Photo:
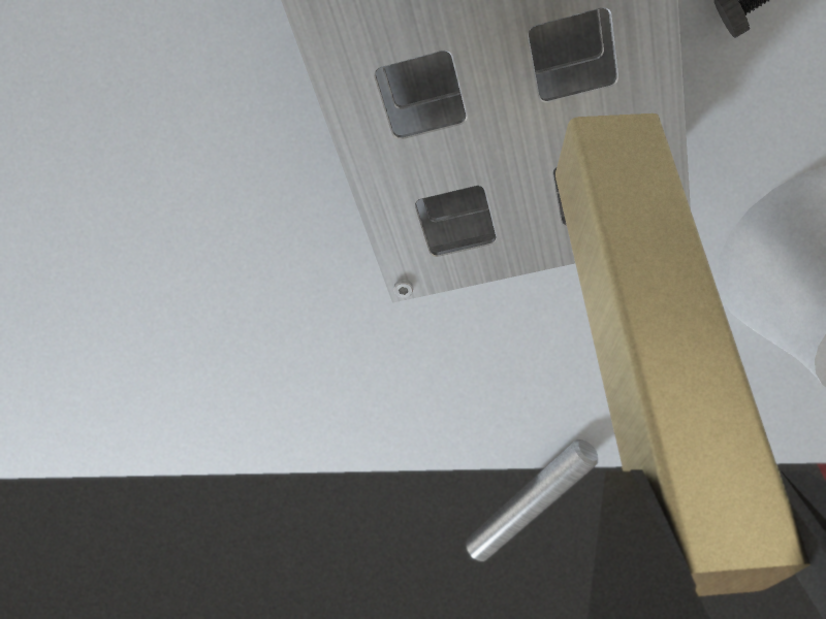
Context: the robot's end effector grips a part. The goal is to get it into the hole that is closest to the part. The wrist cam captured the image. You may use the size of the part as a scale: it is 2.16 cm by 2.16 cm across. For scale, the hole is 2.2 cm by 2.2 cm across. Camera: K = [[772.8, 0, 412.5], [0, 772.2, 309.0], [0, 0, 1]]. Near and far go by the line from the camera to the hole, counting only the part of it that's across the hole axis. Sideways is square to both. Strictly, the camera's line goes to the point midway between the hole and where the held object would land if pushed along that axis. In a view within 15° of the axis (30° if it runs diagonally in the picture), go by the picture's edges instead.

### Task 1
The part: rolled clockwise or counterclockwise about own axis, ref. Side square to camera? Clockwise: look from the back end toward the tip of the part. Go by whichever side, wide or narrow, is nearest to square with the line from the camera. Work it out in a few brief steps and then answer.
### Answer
Across its tip, its midline runs from [561, 149] to [648, 145]
Square to the camera, that would run from [561, 161] to [650, 133]
So it's rolled about 23° clockwise
Answer: clockwise

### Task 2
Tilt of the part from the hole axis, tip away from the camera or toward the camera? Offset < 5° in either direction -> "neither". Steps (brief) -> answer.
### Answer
Tip at [605, 147]
50 mm back along its center line: [654, 324]
If it were straight, that would be at [655, 265]
The difference has a component of 65.1 px away from the camera
At about 3.79 px/mm, that's 65.1 / 3.79 = 17.2 mm
Its back end leans asin(17.2 / 50) = 20° that way, so its tip points toward the camera
Answer: toward

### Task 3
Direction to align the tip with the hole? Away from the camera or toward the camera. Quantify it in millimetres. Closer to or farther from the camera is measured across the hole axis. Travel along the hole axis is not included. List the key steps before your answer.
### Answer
Tip at [605, 147], hole at [573, 56]
Gap along the axis ≈ 38.5 mm
Pushed straight in, it lands at [578, 85]
Its miss has a component of 27.9 px away from the camera
Scale that way ≈ 3.33 px/mm
Offset = 27.9 / 3.33 = 8.4 mm
Answer: 8.4 mm toward

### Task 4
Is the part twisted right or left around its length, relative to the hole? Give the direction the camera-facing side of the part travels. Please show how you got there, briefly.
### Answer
Across its tip, its midline runs from [561, 149] to [648, 145]
Matched to the hole, that would run from [560, 157] to [650, 137]
So it's rolled about 15° right
Answer: right

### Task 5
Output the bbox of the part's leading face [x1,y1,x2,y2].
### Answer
[553, 112, 661, 179]

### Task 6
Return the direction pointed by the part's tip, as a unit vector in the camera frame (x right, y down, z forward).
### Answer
[-0.08, -0.85, 0.52]

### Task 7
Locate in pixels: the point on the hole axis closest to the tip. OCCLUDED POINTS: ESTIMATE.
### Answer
[599, 116]
